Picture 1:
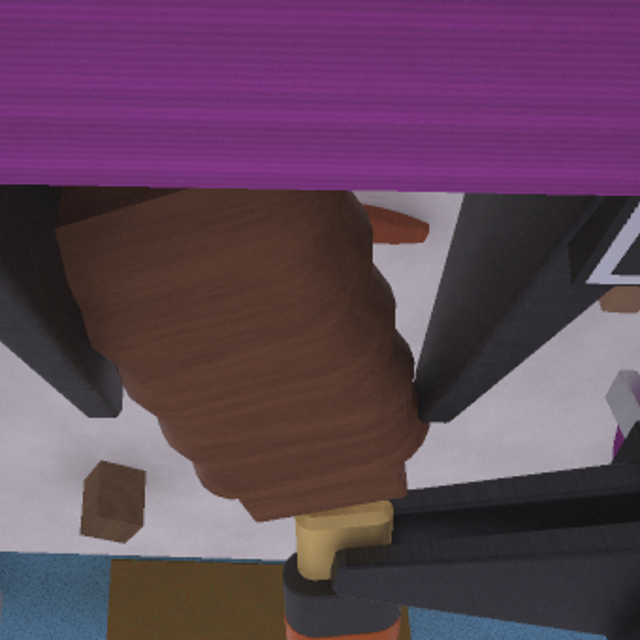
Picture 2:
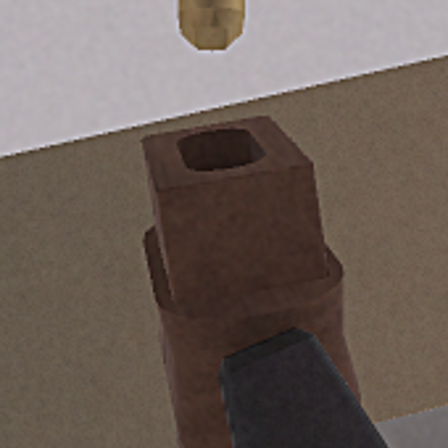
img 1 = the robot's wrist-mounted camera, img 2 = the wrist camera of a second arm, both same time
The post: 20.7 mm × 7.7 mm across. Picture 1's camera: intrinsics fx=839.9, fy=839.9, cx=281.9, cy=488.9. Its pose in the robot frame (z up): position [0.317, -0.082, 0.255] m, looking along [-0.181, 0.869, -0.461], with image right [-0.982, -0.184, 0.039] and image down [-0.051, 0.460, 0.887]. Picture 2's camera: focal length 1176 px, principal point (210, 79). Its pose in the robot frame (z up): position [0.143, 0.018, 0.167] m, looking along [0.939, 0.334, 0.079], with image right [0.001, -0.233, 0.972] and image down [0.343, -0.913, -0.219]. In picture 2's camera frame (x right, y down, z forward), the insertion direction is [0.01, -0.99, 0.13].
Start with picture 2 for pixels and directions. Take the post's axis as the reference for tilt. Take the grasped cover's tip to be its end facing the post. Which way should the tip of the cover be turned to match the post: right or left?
Right
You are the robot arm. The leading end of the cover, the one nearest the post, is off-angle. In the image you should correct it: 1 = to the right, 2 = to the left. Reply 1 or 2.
1
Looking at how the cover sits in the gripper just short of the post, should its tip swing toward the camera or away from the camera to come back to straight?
Its tip should swing 17° away from the camera.
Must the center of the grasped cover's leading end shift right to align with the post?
no
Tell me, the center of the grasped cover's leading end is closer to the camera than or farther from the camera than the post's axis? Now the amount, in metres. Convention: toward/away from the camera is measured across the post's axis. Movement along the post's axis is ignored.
farther, 0.0035 m
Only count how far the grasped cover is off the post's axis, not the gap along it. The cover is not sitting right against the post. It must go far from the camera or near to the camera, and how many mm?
Near to the camera, by 3.5 mm.
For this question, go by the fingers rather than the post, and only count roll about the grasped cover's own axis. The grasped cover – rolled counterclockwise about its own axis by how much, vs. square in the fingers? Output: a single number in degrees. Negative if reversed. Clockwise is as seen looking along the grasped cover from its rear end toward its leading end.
1
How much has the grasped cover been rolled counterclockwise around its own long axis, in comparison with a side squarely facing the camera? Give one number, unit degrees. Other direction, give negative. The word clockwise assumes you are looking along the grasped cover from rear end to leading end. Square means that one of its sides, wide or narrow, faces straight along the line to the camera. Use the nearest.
-5
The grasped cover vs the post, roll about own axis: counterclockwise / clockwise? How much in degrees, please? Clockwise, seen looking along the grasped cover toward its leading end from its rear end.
clockwise, 5°
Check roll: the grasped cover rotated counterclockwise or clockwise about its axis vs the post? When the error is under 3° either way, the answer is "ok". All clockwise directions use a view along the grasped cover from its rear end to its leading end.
clockwise
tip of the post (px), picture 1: (344, 507)
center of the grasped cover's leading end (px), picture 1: (327, 471)
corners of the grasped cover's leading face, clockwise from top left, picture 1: (253, 448), (400, 419), (409, 496), (254, 524)
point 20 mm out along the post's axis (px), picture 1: (345, 439)
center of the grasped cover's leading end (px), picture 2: (218, 148)
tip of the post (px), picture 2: (211, 39)
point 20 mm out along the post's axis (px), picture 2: (210, 208)
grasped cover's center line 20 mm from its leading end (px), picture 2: (243, 304)
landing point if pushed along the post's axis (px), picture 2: (219, 44)
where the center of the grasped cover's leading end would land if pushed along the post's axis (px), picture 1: (327, 512)
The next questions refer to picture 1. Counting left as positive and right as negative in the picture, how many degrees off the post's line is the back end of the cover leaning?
15°
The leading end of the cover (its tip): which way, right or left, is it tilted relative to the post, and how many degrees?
Right, 15°
